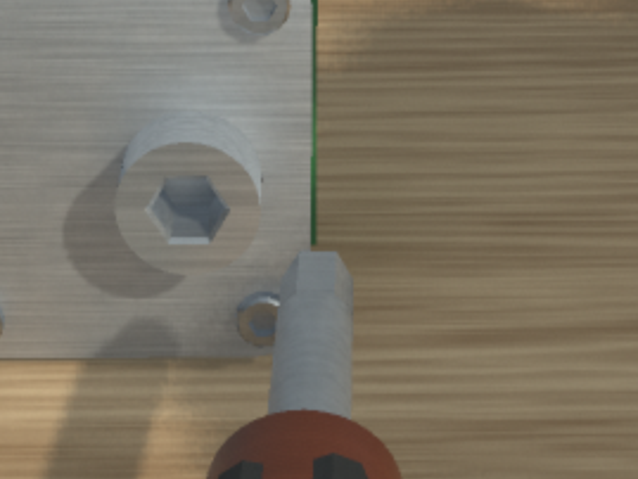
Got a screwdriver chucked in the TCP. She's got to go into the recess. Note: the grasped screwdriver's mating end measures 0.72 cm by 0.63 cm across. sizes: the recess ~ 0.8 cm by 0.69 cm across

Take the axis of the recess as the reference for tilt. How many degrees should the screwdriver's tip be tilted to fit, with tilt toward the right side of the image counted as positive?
-3°

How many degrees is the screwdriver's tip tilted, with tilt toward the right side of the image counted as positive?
3°

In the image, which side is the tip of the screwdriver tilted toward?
Right

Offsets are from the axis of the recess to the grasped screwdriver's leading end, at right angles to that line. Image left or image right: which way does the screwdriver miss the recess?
Image right

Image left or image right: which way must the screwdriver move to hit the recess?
Image left

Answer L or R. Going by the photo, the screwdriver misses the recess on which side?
R
